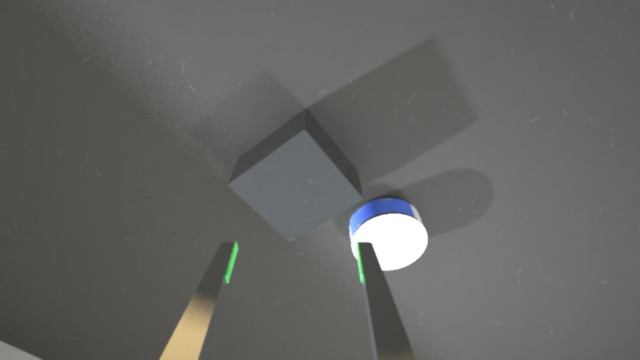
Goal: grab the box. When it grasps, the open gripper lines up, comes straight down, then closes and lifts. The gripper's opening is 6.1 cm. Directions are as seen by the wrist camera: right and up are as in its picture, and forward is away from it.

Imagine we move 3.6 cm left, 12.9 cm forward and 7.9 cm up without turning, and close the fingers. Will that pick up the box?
No

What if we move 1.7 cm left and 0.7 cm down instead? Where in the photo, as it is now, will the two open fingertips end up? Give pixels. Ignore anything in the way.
(205, 258) and (324, 258)

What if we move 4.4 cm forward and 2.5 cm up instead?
(254, 193) and (348, 193)
